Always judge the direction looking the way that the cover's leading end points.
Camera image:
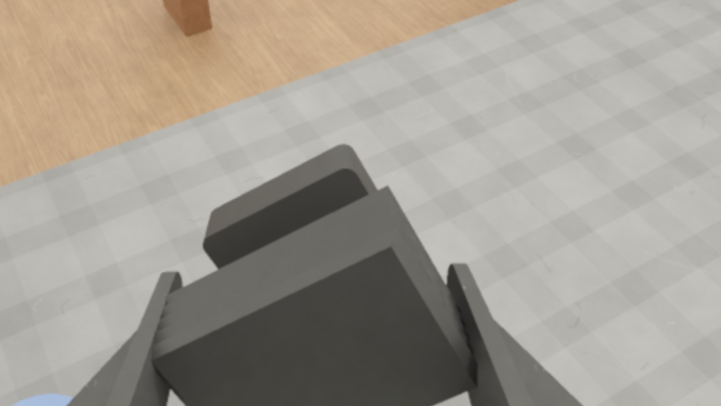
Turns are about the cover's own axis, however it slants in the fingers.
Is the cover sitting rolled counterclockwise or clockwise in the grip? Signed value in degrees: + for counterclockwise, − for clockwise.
28
